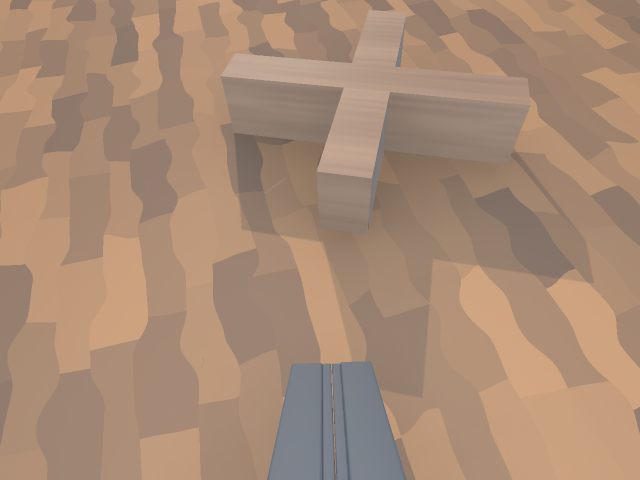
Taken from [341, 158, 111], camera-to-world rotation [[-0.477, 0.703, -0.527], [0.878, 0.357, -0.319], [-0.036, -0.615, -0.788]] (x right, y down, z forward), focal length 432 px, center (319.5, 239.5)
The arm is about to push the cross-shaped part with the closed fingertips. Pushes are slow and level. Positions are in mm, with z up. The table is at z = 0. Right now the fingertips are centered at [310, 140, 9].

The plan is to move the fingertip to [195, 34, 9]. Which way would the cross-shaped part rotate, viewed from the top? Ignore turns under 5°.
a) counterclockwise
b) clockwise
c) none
b

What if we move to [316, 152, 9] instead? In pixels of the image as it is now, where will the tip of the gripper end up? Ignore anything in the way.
[366, 431]
